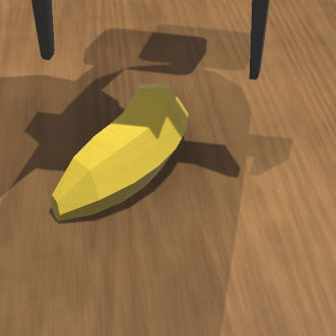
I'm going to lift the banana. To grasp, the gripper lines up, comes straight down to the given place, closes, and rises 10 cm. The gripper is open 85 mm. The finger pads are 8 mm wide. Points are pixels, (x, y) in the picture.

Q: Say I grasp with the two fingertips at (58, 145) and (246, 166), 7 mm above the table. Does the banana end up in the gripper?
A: Yes
